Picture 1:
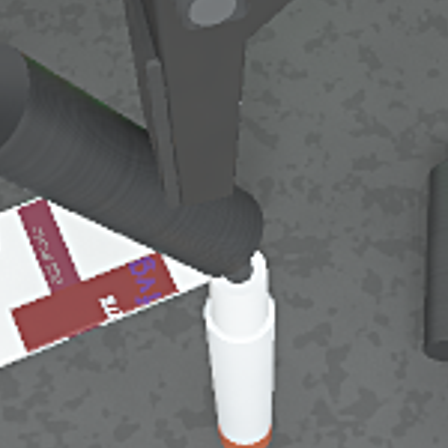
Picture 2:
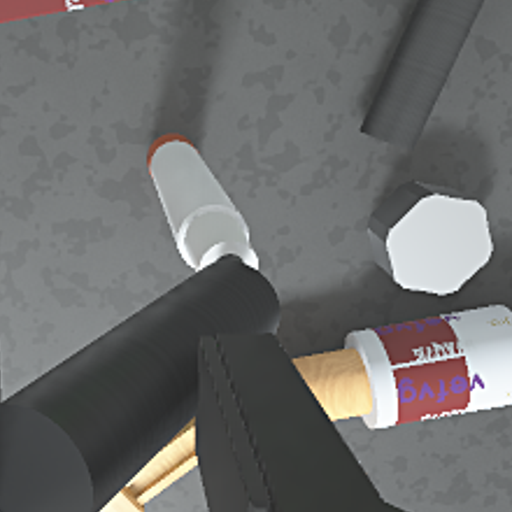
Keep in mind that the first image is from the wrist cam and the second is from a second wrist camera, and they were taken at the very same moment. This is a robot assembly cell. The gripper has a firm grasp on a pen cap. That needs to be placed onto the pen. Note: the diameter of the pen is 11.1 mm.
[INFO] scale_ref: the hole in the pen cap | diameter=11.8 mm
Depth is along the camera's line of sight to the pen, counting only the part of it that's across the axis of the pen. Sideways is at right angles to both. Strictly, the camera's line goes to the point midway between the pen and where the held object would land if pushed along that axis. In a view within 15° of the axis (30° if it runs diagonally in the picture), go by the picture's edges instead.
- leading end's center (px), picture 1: [225, 233]
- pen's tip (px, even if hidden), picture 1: [236, 239]
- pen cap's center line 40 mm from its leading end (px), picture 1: [53, 140]
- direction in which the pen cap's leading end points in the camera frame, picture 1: [0.56, 0.17, 0.81]
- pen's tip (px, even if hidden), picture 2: [241, 293]
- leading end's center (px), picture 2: [233, 306]
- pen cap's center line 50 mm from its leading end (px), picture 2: [41, 463]
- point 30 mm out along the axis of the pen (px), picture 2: [288, 384]
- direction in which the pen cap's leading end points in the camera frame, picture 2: [0.53, -0.29, 0.80]
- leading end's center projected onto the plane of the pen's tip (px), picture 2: [229, 297]
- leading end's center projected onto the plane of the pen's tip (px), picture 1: [226, 244]
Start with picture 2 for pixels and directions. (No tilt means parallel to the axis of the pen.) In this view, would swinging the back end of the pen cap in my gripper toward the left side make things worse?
Yes
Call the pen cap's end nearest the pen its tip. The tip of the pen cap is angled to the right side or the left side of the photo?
It is angled to the right side.
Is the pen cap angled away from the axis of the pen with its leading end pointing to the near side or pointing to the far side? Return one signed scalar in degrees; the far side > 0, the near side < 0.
16.5
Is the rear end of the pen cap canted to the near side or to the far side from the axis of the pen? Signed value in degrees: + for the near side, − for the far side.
16.5
